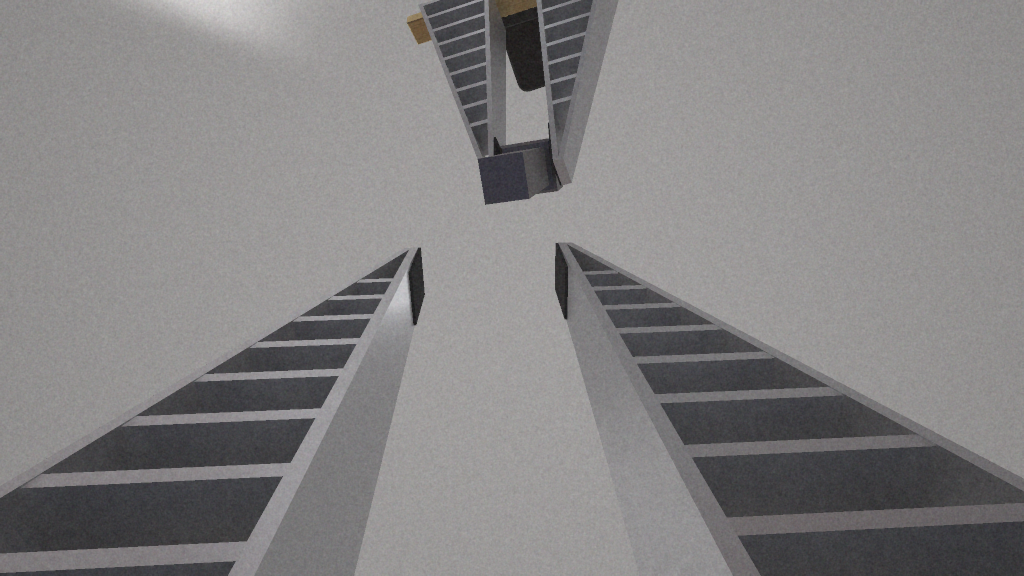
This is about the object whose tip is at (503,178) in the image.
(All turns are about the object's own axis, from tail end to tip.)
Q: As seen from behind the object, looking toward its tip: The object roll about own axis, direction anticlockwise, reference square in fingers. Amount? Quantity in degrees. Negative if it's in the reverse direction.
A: 5

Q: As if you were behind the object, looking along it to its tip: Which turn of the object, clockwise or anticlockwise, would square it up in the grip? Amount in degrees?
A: 5° clockwise

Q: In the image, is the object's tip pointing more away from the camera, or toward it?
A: toward
